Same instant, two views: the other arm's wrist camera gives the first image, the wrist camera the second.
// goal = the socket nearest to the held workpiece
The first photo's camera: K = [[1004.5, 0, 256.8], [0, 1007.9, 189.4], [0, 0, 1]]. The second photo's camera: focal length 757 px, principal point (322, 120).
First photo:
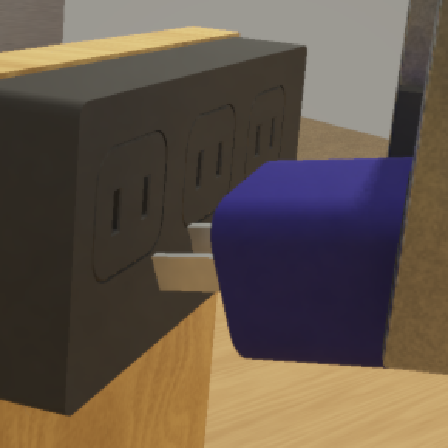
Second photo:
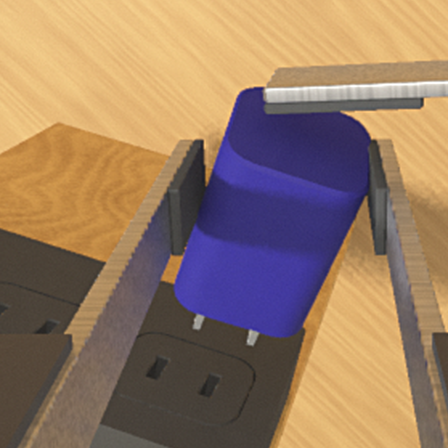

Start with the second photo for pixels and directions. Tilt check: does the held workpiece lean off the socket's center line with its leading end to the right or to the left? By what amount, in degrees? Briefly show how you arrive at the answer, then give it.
Leading end at (225, 327)
50 mm back along its center line: (292, 161)
If it were straight, that would be at (271, 127)
The difference has a component of 26.0 px to the right
At about 4.96 px/mm, that's 26.0 / 4.96 = 5.2 mm
Its back end leans asin(5.2 / 50) = 6° that way, so its leading end points to the left
Final answer: 6° left

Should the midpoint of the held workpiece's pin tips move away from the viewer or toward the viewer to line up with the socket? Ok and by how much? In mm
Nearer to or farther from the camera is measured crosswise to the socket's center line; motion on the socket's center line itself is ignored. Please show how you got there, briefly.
The second photo: leading end at (225, 327), socket at (183, 375)
The first photo: leading end at (174, 255), socket at (132, 204)
Let g be the gap along the axis, d the offset away from the second photo's camera, and s the offset to the right in the second photo
s ≈ 6.8 mm
In the second photo it looks 11.8 mm out along the axis: 0.78 g + 0.63 d - 0.01 s = 11.8
In the first photo it looks 7.6 mm across the axis (down is positive): 0.88 d + 0.47 s = 7.6
Solving: g = 11.2 mm, d = 5.0 mm
Final answer: 5.0 mm toward

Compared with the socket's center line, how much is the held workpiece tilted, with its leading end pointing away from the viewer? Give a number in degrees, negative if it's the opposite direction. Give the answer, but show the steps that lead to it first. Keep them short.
If it were straight, the held workpiece would be seen about 55° from end-on
It's seen about 42° from end-on
Its back end leans 55 - 42 = 13° toward the viewer, so its leading end points away from the viewer
Final answer: +13

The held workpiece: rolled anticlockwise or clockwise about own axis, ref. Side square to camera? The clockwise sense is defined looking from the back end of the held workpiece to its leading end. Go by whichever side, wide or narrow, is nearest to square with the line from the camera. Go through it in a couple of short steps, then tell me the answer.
Across its leading end, its midline runs from (195, 318) to (254, 336)
Square to the camera, that would run from (196, 316) to (254, 339)
So it's rolled about 7° anticlockwise
Final answer: anticlockwise

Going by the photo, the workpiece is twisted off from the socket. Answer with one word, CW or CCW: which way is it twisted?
CCW

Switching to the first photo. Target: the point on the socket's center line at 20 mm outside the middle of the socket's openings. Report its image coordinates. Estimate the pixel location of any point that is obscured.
(235, 222)

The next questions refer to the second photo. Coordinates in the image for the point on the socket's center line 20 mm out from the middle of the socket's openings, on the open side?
(199, 301)

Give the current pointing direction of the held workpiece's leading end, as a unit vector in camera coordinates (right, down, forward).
[-0.33, 0.79, 0.52]

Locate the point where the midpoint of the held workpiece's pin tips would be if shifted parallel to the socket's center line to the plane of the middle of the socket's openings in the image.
(216, 367)

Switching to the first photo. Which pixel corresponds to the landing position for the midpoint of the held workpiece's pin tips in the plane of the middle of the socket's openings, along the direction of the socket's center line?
(116, 244)

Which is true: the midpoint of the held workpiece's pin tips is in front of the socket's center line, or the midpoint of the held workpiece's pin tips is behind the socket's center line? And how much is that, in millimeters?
3.5 mm in front

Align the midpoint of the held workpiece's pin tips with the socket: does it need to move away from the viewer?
yes

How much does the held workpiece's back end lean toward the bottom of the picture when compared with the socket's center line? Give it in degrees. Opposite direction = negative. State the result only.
-9

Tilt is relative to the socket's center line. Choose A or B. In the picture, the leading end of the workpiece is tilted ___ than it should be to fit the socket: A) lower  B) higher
A
